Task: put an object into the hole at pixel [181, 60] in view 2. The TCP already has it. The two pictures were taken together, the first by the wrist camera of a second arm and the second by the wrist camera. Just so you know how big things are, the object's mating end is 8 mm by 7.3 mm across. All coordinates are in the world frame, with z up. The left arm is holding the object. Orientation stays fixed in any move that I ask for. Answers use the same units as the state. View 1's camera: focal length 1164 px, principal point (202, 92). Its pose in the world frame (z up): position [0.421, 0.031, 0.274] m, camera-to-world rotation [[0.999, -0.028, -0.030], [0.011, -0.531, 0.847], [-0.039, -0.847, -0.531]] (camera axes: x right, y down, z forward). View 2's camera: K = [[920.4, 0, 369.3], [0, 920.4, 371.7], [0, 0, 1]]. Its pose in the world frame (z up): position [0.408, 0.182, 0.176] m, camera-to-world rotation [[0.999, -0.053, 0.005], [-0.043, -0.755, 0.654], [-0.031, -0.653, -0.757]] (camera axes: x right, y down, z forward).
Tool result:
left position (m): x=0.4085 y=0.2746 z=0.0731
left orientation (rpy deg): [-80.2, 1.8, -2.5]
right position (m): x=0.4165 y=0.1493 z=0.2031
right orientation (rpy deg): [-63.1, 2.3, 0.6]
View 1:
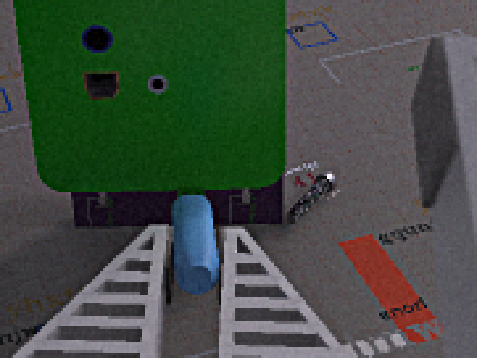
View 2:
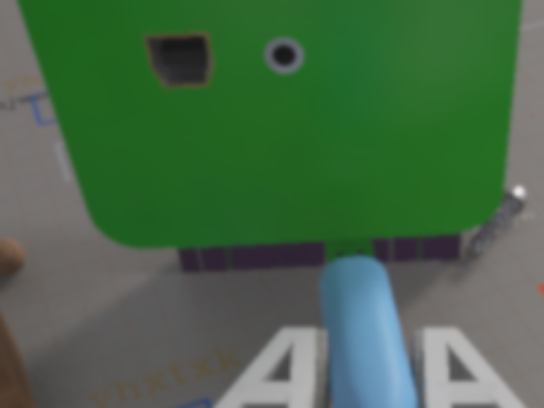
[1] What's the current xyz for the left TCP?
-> x=0.4085 y=0.2746 z=0.0731

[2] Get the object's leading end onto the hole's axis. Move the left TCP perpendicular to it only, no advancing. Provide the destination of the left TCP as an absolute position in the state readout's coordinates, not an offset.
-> x=0.3846 y=0.2746 z=0.1076

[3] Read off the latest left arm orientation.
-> [-80.2, 1.8, -2.5]

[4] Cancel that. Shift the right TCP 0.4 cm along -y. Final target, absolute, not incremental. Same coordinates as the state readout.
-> x=0.4165 y=0.1453 z=0.2031
